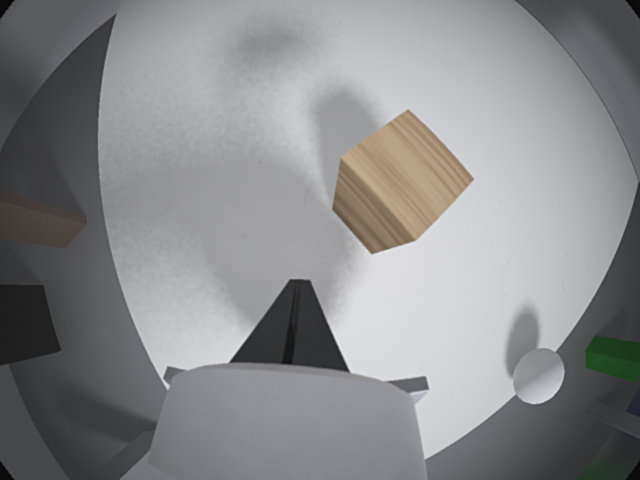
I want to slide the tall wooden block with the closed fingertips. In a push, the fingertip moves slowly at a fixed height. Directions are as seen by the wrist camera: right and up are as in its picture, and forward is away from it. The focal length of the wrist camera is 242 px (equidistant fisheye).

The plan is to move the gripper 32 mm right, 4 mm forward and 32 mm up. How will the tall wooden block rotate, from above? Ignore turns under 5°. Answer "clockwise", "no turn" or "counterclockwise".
no turn

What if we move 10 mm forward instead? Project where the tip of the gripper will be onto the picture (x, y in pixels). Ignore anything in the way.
(302, 283)

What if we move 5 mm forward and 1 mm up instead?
(301, 283)

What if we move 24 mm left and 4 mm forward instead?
(254, 284)

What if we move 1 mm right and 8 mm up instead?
(302, 271)
